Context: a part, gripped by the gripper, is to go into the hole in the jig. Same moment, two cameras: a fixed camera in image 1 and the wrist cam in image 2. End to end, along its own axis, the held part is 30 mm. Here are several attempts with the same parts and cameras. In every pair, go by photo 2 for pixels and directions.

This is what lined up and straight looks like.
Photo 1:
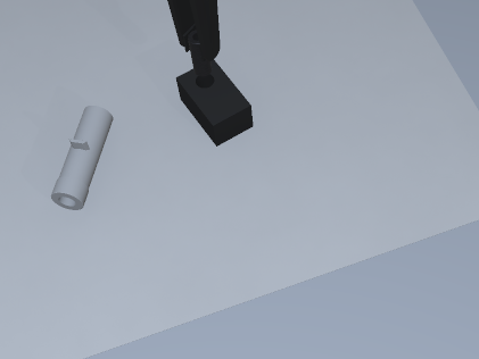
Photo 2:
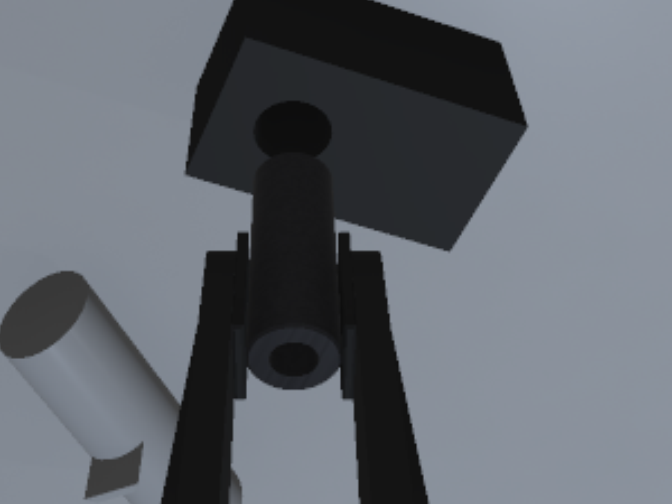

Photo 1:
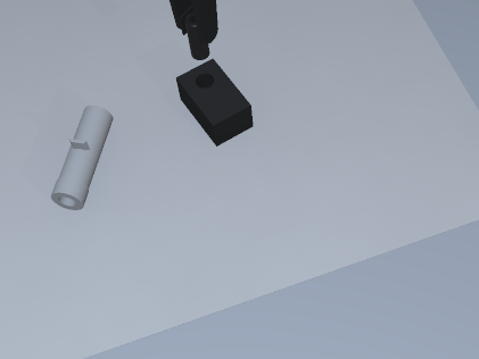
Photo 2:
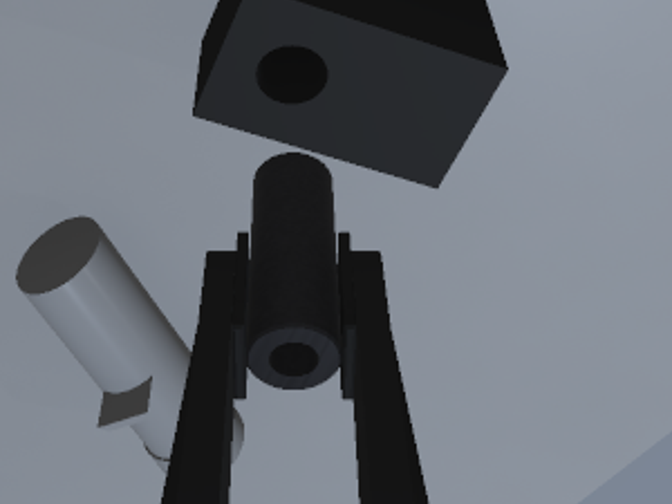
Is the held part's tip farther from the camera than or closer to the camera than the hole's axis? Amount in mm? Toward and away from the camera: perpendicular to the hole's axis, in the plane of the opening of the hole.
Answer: closer, 0.3 mm
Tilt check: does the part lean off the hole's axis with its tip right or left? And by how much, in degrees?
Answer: 0°
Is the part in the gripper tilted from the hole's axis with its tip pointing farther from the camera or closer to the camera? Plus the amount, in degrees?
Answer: 0°
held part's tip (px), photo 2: [293, 183]

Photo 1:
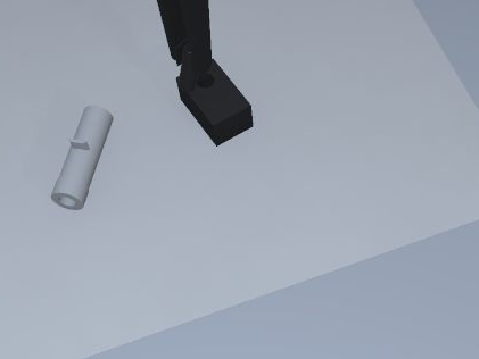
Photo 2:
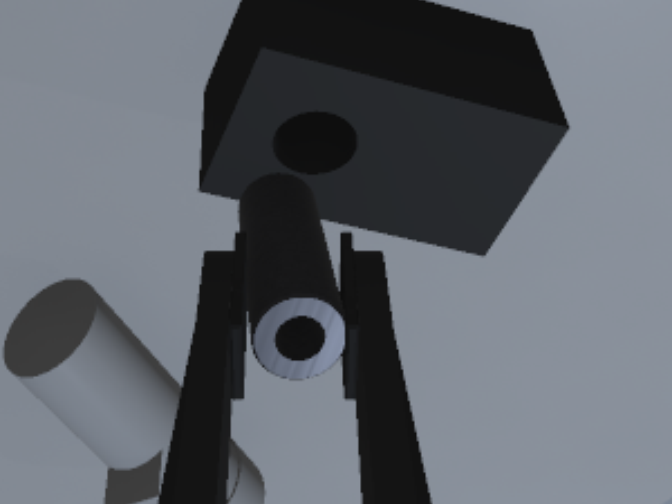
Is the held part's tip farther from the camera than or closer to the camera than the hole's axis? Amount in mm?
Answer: farther, 10.8 mm
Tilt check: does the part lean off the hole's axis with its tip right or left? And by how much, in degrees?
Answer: left, 5°
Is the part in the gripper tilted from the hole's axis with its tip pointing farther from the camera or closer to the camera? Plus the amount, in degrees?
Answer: farther, 18°
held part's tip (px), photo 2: [277, 209]

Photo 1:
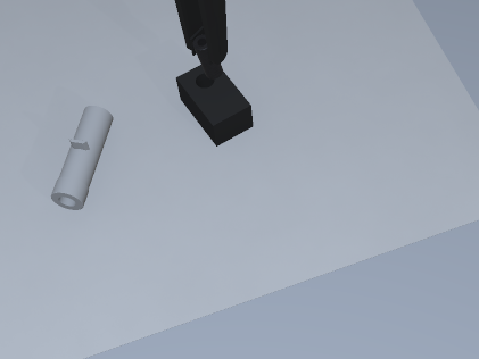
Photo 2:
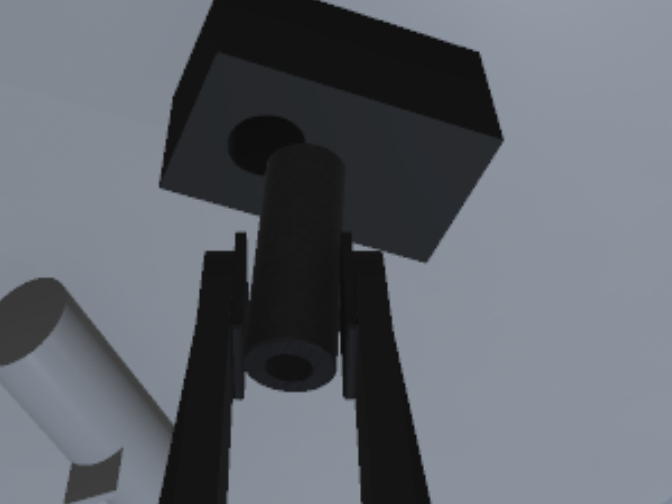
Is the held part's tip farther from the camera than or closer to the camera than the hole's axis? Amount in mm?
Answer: closer, 3.7 mm
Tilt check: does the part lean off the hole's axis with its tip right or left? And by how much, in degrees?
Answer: right, 5°
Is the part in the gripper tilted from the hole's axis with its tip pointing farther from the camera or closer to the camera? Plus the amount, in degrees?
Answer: closer, 8°
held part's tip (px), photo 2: [306, 170]
